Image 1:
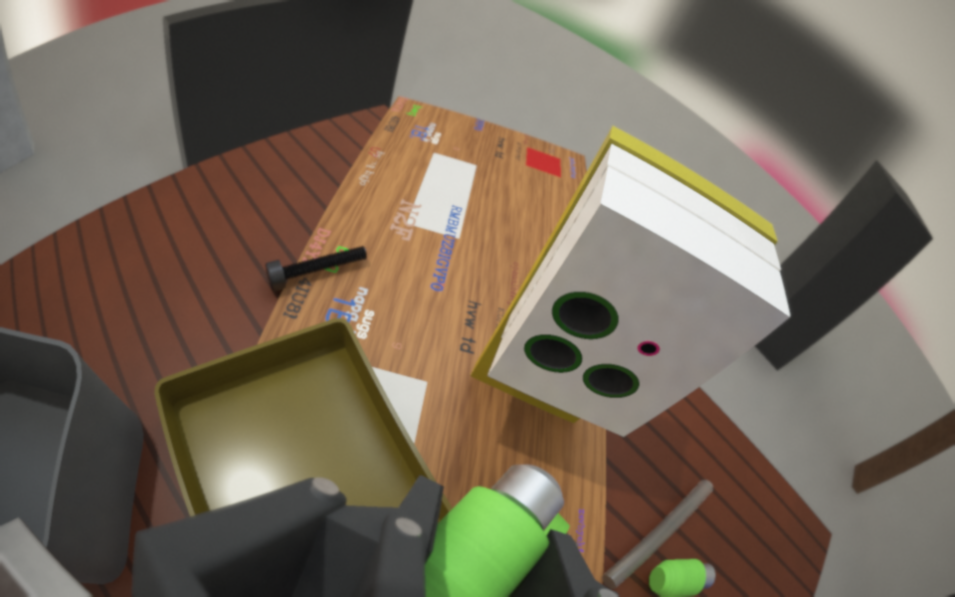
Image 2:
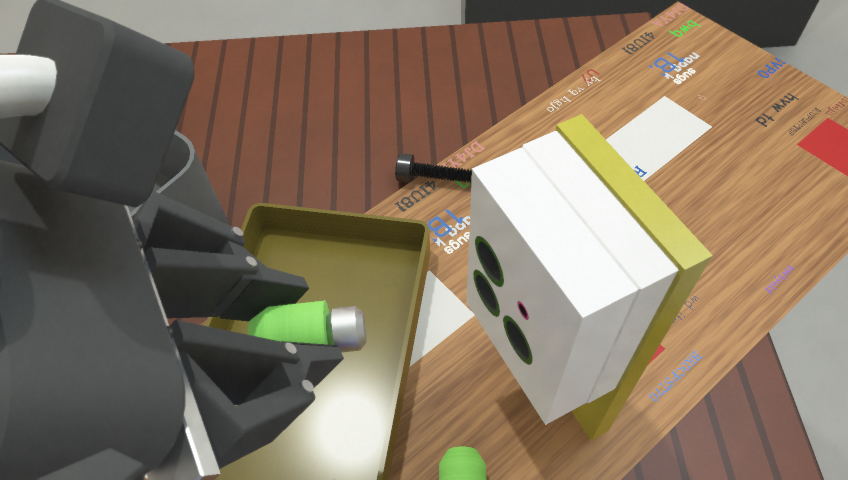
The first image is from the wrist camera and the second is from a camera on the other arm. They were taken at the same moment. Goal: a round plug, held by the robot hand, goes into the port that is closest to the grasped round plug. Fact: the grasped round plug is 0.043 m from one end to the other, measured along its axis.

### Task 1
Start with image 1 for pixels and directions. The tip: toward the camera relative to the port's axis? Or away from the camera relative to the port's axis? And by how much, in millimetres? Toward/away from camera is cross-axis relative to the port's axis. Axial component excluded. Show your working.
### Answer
Image 1: tip at (541,481), port at (584,316)
Image 2: tip at (364,327), port at (489,261)
Let g be the gap along the axis, d the offset away from image 1's camera, and s the offset to the right in image 1
s ≈ 0.1 mm
In image 1 it looks 43.5 mm out along the axis: 0.74 g + 0.68 d = 43.5
In image 2 it looks 2.6 mm across the axis (down is positive): 0.73 d + 0.68 s = 2.6
Solving: g = 55.6 mm, d = 3.5 mm
Final answer: away, 3.5 mm
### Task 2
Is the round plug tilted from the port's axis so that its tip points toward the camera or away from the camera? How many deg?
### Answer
away, 7°
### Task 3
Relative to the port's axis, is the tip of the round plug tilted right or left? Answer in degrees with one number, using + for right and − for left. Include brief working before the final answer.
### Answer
Tip at (541,481)
30 mm back along its center line: (465,567)
If it were straight, that would be at (505,590)
The difference has a component of 44.8 px left
At about 4.32 px/mm, that's 44.8 / 4.32 = 10.4 mm
Its back end leans asin(10.4 / 30) = 20° that way, so its tip points right
Final answer: +20
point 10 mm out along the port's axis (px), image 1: (579,339)
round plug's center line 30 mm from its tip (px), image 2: (286,336)
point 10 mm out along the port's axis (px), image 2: (467,271)
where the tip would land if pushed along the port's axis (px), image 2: (490,268)
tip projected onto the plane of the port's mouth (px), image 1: (583,323)
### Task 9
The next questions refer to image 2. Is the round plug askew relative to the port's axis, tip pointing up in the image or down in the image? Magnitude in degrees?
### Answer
down, 19°
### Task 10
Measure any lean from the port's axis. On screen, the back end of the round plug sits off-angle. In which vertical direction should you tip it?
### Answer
Down
